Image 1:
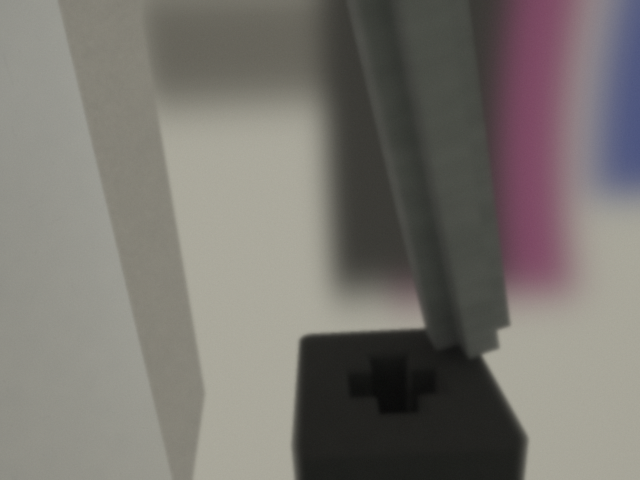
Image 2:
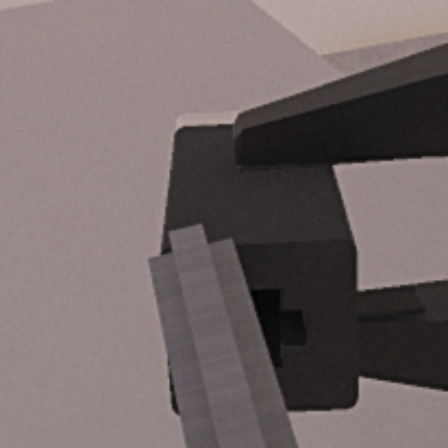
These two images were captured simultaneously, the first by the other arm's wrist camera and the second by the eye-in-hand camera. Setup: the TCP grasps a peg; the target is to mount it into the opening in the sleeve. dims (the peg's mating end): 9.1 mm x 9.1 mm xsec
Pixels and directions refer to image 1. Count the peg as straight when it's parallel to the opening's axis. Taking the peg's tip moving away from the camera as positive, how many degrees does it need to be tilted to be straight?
-12°

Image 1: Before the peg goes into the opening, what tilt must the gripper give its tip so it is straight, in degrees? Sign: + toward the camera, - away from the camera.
+12°

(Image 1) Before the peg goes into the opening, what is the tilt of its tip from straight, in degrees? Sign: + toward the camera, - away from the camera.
-12°

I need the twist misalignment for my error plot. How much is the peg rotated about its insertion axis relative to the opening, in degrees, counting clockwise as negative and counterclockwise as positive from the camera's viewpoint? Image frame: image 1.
8°

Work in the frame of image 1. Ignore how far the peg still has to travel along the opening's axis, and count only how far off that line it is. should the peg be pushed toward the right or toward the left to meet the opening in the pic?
toward the left

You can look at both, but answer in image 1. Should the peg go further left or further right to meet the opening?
left

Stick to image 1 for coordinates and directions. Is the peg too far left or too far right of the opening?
right

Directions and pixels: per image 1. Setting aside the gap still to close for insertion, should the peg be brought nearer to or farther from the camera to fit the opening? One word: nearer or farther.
nearer

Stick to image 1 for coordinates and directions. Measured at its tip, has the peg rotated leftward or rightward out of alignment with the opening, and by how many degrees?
Rightward, 10°

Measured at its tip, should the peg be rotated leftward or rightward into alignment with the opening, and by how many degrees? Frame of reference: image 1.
Leftward, 10°
